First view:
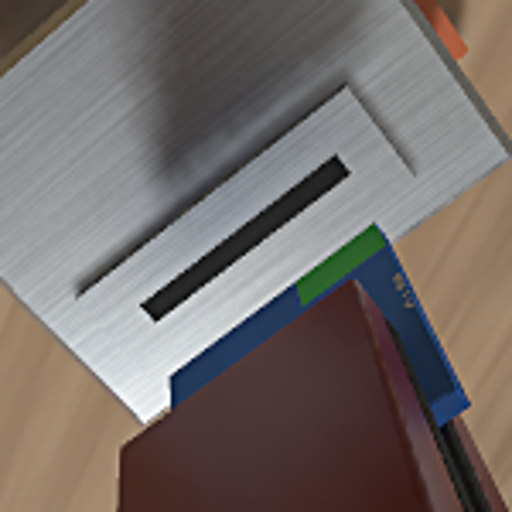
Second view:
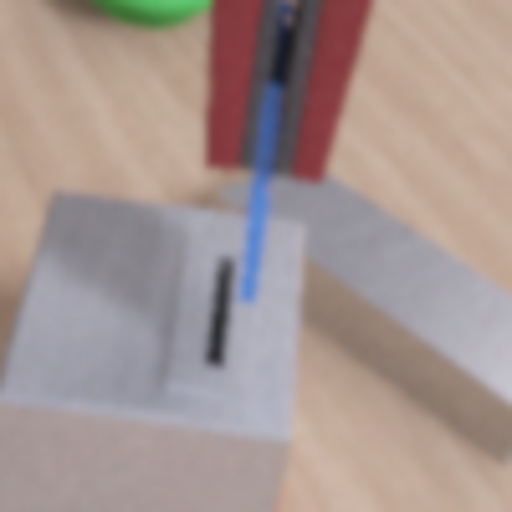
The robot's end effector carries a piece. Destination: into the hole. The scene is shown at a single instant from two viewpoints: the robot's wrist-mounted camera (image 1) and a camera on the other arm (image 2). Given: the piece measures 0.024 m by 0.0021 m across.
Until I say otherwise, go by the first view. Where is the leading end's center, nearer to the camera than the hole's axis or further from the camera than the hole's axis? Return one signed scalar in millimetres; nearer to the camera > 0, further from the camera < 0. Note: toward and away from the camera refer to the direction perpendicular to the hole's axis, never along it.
-2.6
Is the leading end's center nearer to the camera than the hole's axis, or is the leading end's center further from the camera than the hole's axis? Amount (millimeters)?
Further, 2.6 mm
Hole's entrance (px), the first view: (242, 241)
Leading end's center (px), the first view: (275, 308)
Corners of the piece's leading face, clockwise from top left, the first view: (168, 375), (374, 221), (387, 237), (182, 390)
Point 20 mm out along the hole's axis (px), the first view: (265, 333)
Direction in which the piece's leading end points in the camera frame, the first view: [-0.05, -0.51, 0.86]
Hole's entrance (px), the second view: (221, 309)
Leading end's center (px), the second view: (252, 249)
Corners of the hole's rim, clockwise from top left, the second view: (218, 255), (236, 258), (224, 368), (204, 365)
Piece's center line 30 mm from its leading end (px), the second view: (278, 52)
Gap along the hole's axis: 10.8 mm
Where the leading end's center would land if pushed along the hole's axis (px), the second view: (242, 311)
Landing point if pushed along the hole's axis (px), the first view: (262, 261)
